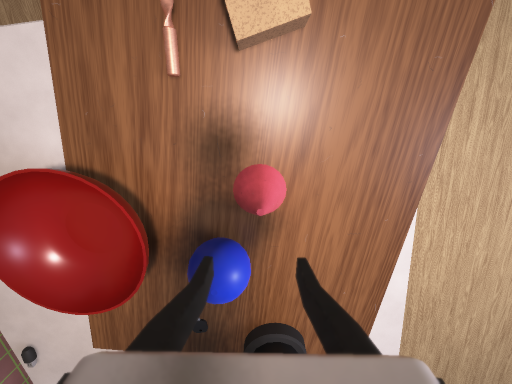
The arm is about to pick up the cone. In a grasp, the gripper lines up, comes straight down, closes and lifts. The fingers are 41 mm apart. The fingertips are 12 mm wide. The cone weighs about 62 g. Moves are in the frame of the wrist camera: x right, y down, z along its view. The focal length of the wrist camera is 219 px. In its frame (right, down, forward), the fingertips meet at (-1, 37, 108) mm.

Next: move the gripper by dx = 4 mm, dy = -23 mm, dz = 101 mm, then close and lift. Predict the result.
It's held firmly, and lifts cleanly.

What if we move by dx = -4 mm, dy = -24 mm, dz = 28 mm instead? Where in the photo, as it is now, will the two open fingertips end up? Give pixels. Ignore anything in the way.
(215, 213) and (281, 214)

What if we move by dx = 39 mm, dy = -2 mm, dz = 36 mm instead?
(282, 244) and (344, 245)

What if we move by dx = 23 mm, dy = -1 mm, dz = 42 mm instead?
(259, 244) and (318, 245)

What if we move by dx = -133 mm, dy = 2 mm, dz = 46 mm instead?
(36, 247) and (95, 248)

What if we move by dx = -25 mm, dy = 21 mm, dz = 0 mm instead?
(163, 308) and (246, 309)

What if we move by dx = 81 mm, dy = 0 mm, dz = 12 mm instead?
(365, 259) and (439, 260)

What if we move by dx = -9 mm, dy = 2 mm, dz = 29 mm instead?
(207, 254) and (272, 255)
